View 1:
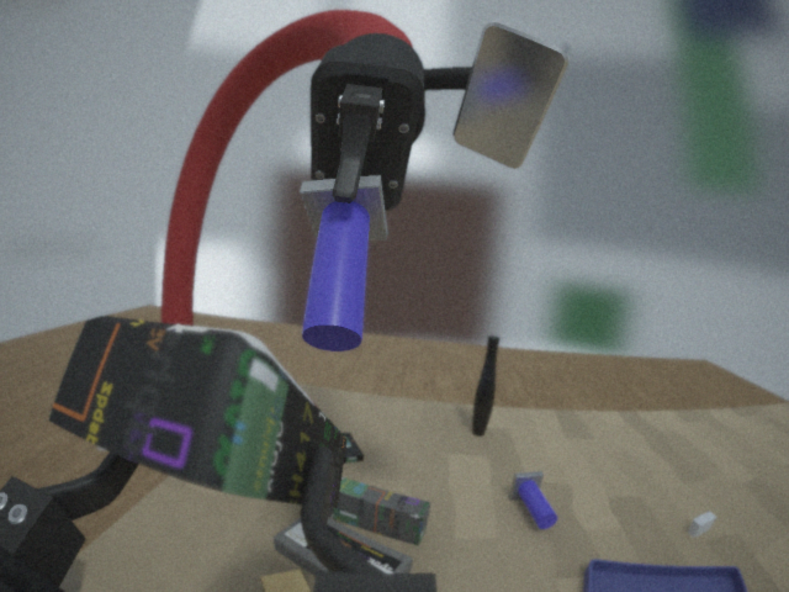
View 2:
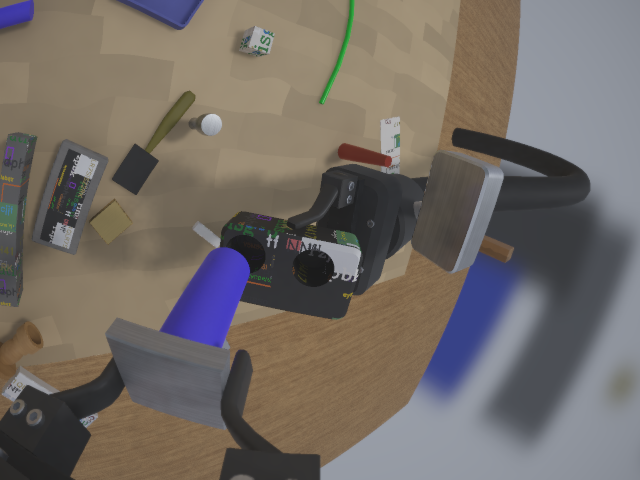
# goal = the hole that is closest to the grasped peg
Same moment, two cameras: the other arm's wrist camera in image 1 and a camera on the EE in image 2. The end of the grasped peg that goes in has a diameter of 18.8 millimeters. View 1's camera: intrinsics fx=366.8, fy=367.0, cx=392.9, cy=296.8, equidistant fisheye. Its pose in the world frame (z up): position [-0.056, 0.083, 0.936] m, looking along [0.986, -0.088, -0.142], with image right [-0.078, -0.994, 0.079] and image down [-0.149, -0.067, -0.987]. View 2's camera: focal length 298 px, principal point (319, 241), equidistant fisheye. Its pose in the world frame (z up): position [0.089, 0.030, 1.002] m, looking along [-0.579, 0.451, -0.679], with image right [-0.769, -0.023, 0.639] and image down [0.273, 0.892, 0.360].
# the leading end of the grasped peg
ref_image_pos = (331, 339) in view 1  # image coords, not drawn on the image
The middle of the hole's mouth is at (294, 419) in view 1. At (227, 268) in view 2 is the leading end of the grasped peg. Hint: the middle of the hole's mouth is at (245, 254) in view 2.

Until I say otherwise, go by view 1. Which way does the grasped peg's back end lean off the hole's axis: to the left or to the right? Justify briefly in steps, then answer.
Tip at (331, 339)
50 mm back along its center line: (345, 221)
If it were straight, that would be at (357, 222)
The difference has a component of 12.1 px to the left
At about 2.58 px/mm, that's 12.1 / 2.58 = 4.7 mm
Its back end leans asin(4.7 / 50) = 5° that way, so its tip points to the right
Answer: left
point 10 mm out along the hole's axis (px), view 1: (301, 386)
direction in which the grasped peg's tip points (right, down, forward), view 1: [-0.01, 0.84, -0.54]
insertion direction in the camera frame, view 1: [-0.10, 0.83, -0.54]
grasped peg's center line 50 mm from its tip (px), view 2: (179, 364)
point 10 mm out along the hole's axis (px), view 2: (239, 263)
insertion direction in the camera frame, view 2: [0.01, -0.36, 0.93]
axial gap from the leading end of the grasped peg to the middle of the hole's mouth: 26.9 mm
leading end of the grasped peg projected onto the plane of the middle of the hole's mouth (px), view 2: (243, 243)
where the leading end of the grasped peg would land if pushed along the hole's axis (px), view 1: (315, 423)
